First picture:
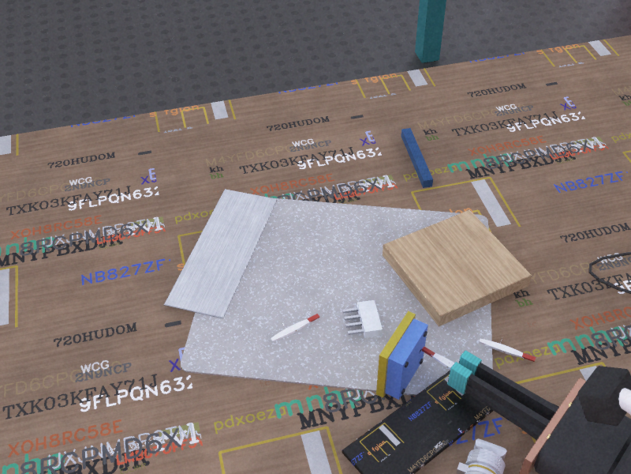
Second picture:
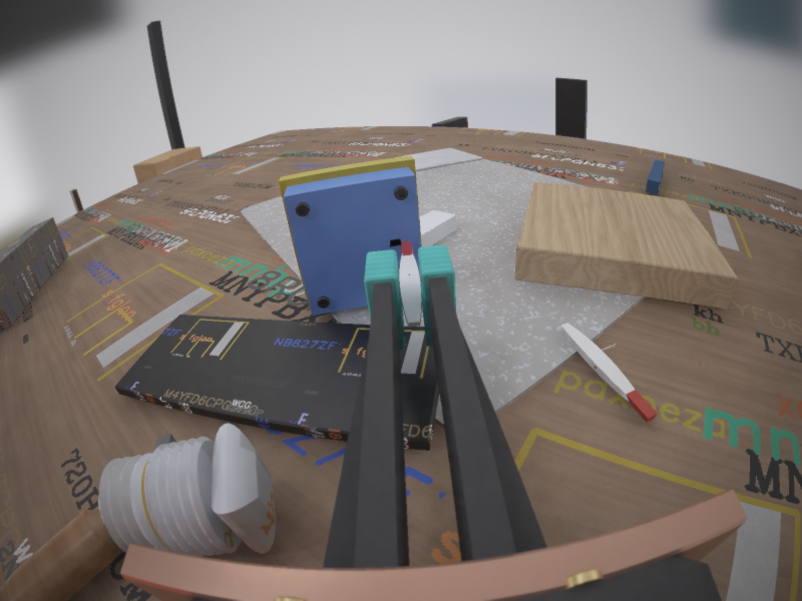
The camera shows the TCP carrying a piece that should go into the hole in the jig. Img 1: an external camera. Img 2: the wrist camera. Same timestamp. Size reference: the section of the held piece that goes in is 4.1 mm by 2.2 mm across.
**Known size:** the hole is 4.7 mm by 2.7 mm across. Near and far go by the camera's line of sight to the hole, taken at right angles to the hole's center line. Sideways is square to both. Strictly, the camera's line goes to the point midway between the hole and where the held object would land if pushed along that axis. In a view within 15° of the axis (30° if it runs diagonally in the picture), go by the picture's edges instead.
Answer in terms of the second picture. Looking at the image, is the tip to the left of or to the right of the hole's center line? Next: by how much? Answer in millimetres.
3.4 mm right
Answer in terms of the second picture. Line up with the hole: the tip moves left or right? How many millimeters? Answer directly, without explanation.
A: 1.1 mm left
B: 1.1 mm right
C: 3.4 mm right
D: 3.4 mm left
D
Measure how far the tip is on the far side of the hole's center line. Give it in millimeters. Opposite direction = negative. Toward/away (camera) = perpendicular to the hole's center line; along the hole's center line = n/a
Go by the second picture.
1.9
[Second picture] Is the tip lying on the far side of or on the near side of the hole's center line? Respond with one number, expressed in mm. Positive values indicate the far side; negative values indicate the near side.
1.9
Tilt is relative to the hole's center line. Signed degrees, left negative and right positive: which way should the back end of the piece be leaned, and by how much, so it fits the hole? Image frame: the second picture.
+8°
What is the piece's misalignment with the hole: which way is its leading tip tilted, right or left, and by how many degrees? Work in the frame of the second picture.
Right, 8 degrees
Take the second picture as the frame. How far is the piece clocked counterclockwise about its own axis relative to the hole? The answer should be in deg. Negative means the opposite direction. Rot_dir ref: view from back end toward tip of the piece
0
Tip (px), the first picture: (422, 348)
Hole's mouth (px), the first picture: (420, 350)
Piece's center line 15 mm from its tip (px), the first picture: (438, 357)
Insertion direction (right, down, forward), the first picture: [-0.86, -0.36, 0.36]
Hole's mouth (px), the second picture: (395, 242)
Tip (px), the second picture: (406, 244)
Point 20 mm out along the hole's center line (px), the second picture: (405, 268)
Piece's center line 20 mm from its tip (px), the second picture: (408, 270)
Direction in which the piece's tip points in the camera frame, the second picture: [-0.03, -0.55, 0.83]
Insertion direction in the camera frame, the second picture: [-0.17, -0.53, 0.83]
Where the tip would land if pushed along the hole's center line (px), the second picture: (406, 243)
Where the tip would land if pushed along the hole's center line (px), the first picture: (422, 348)
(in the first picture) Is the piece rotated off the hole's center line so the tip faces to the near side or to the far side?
Far side
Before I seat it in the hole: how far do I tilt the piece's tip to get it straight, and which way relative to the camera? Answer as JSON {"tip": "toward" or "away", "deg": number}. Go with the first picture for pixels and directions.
{"tip": "toward", "deg": 5}
